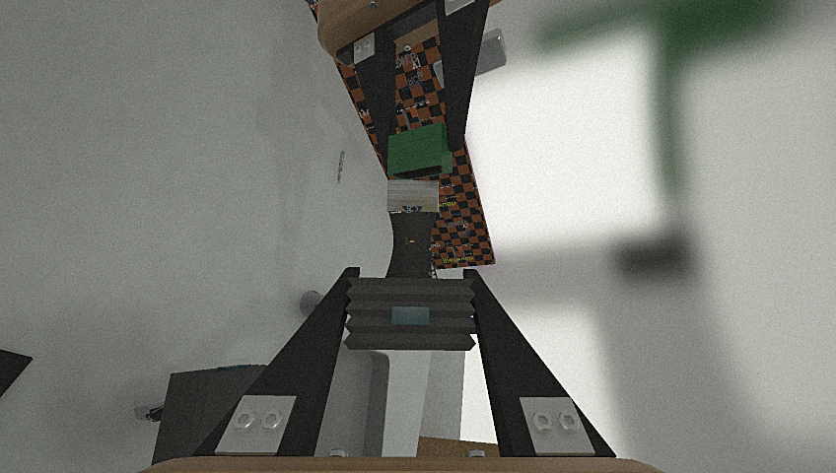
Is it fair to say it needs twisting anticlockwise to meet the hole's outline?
Yes
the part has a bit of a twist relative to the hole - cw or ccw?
cw
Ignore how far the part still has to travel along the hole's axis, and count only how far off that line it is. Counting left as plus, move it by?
-3.4 mm
